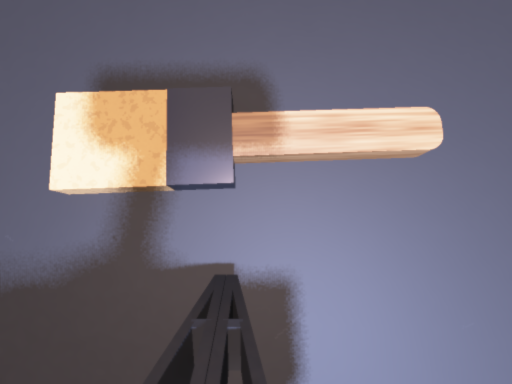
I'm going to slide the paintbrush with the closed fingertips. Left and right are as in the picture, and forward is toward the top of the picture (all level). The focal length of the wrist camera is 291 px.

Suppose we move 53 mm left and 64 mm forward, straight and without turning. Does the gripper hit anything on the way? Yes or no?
Yes

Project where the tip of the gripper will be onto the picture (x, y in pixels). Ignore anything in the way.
(99, 125)

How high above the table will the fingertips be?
8 mm

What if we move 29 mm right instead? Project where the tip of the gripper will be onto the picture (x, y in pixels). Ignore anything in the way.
(302, 285)

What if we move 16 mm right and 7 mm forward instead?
(268, 267)
